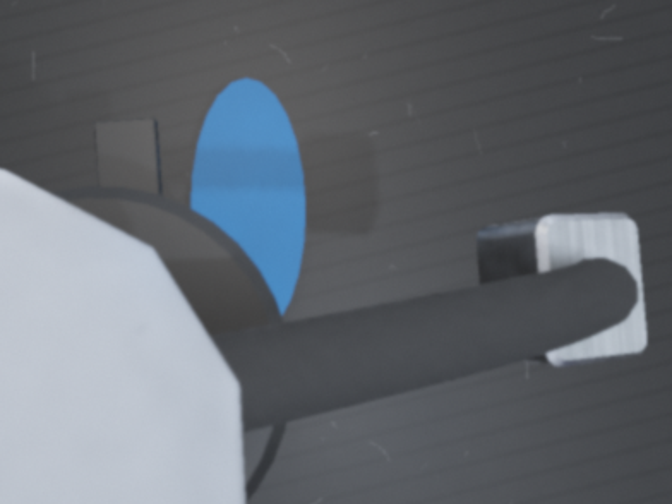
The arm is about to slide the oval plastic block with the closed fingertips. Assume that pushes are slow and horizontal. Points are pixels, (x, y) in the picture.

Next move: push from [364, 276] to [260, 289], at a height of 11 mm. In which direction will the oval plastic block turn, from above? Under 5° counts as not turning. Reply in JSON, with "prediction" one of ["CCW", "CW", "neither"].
{"prediction": "CW"}
